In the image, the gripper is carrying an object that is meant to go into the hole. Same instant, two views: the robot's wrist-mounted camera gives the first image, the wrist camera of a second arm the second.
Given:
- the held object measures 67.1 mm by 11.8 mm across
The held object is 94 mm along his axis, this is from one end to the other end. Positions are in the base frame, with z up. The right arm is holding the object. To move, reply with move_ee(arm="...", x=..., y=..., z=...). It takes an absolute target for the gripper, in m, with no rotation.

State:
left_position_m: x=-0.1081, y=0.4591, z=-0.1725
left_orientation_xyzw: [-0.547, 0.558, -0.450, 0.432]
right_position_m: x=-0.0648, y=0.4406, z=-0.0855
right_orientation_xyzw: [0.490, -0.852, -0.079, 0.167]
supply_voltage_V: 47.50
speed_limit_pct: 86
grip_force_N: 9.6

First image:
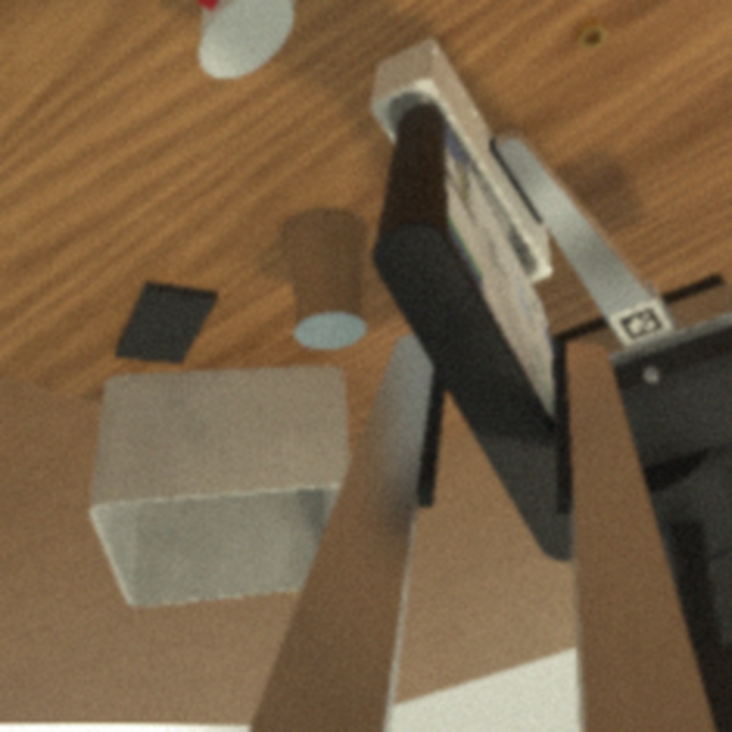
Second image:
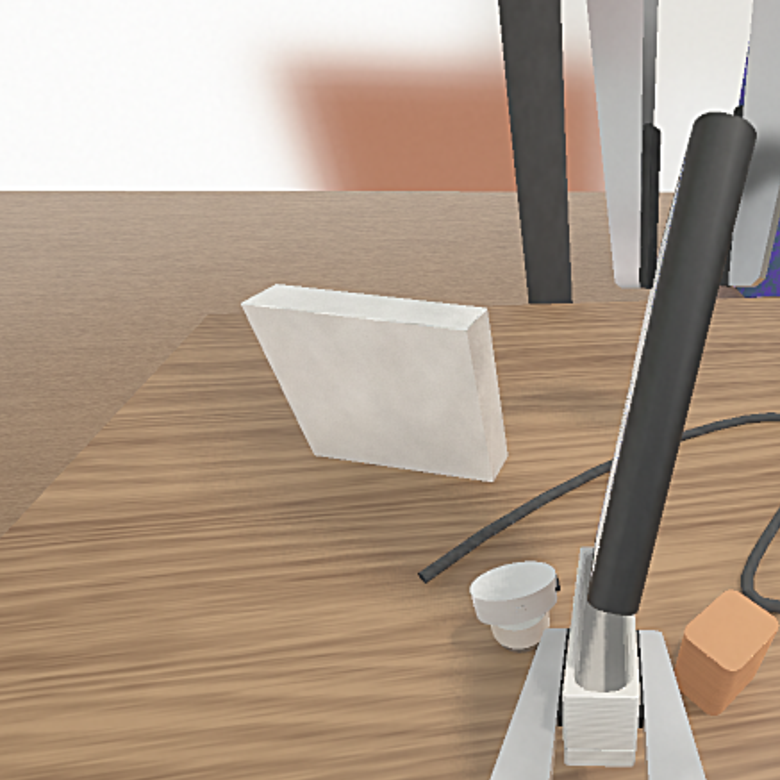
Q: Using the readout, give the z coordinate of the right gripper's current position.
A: -0.0855
